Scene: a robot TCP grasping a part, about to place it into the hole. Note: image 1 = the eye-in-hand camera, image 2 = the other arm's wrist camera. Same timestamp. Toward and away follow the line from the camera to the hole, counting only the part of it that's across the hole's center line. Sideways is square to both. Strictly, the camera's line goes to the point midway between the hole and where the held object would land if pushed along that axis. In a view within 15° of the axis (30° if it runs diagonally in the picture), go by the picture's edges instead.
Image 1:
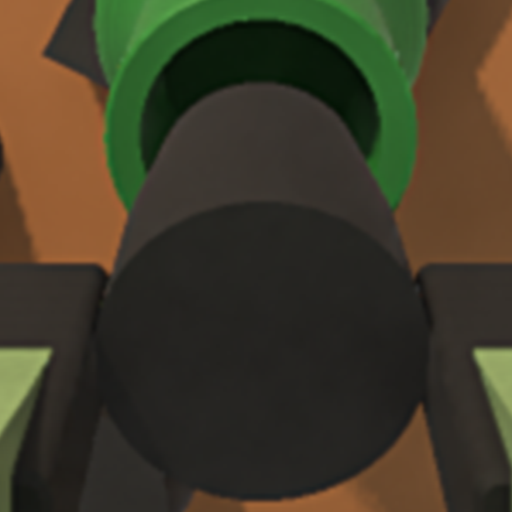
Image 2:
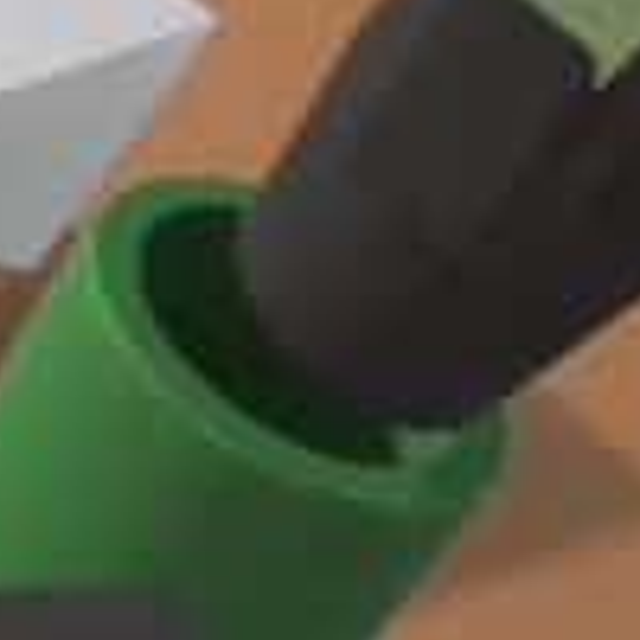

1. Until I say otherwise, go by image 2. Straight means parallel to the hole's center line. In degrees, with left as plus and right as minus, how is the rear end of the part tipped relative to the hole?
-6°
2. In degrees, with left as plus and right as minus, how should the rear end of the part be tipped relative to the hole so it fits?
+6°
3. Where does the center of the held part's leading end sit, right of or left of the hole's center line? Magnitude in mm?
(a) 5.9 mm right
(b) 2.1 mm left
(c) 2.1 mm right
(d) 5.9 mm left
c
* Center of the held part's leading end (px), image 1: x=259, y=178
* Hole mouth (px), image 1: x=260, y=137
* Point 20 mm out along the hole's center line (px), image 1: x=260, y=223
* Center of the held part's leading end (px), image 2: x=363, y=310
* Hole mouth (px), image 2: x=300, y=330
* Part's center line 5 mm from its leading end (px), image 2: x=418, y=249
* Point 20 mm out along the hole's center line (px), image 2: x=490, y=51
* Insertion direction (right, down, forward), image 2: [-0.37, 0.78, 0.51]
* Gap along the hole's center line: 3.7 mm
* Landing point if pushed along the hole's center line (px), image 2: x=329, y=359
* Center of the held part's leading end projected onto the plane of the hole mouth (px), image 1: x=259, y=163
